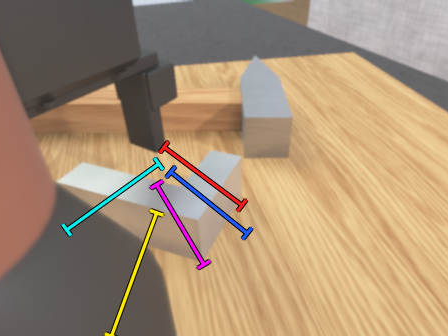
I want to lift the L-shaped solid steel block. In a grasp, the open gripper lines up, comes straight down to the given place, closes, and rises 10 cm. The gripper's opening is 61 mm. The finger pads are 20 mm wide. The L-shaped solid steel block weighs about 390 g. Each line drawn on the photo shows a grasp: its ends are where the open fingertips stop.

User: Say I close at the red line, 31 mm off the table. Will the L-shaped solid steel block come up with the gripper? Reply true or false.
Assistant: false
